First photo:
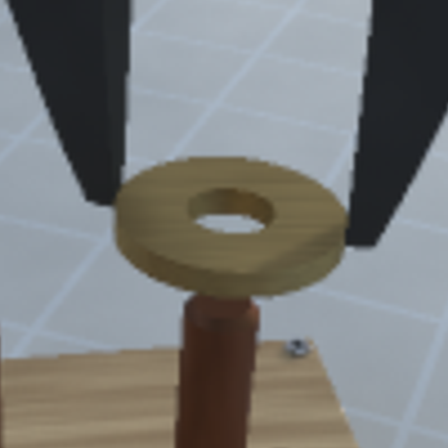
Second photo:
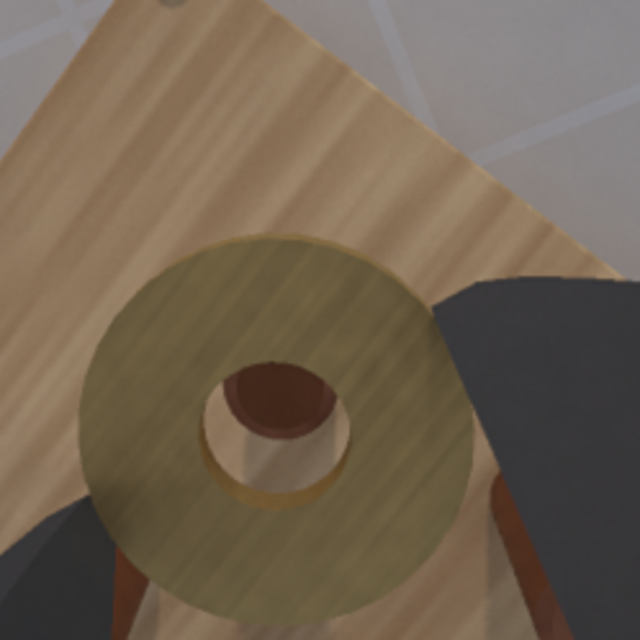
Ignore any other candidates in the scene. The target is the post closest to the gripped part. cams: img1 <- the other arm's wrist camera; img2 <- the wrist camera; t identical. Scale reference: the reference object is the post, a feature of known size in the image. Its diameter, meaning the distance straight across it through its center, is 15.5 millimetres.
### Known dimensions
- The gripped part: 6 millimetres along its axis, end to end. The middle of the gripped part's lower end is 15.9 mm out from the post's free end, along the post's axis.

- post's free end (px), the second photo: (280, 386)
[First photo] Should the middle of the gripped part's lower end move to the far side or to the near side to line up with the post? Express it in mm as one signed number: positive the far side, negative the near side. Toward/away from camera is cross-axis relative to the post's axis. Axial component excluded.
0.4
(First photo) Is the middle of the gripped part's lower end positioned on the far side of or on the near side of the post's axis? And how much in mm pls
near side, 0.4 mm
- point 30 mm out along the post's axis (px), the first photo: (233, 171)
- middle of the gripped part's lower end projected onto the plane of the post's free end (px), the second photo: (283, 388)
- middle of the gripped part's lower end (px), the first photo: (229, 236)
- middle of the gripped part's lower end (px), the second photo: (277, 422)
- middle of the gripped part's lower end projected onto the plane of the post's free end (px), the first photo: (223, 303)
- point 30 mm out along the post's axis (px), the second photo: (266, 457)
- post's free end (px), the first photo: (222, 302)
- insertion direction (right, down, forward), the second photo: [0.06, -0.13, 0.99]
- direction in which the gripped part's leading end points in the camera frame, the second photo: [0.06, -0.13, 0.99]
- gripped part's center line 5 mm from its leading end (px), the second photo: (274, 434)
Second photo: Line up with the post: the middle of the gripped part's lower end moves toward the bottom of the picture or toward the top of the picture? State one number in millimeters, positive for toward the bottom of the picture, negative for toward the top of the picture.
-0.2
